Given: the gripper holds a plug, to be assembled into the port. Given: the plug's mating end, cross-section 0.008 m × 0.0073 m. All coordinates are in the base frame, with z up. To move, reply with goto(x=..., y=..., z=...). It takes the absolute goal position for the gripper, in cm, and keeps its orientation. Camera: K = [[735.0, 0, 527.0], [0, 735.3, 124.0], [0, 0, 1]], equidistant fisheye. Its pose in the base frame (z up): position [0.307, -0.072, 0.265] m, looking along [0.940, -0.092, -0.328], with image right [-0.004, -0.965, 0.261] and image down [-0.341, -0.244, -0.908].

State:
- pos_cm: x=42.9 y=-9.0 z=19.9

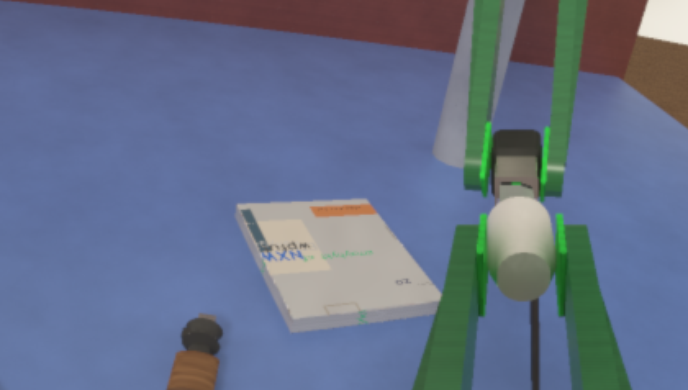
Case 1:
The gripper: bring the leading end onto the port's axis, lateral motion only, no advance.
goto(x=42.9, y=-9.1, z=19.5)

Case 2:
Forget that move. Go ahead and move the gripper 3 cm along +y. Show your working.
Now at x=42.9 y=-9.0 z=19.9
Move by x=0.0 y=3.0 z=0.0
x: 42.9 + 0.0 = 42.9
y: -9.0 + 3.0 = -6.0
z: 19.9 + 0.0 = 19.9
Answer: goto(x=42.9, y=-6.0, z=19.9)
